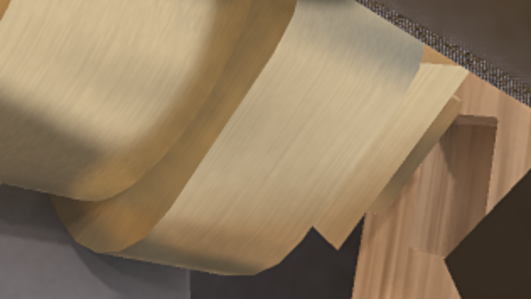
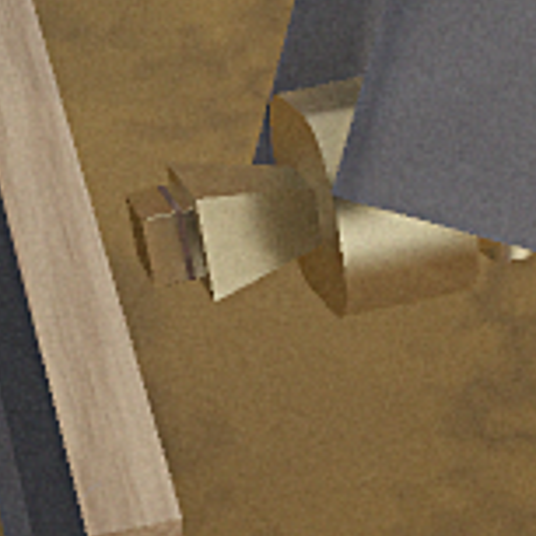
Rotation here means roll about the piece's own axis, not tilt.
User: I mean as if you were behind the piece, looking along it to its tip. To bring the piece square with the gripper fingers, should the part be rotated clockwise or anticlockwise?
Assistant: clockwise
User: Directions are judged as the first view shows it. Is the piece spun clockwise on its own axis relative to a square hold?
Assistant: no
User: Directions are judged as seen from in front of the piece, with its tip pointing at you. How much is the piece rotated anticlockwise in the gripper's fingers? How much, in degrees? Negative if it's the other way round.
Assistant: -6
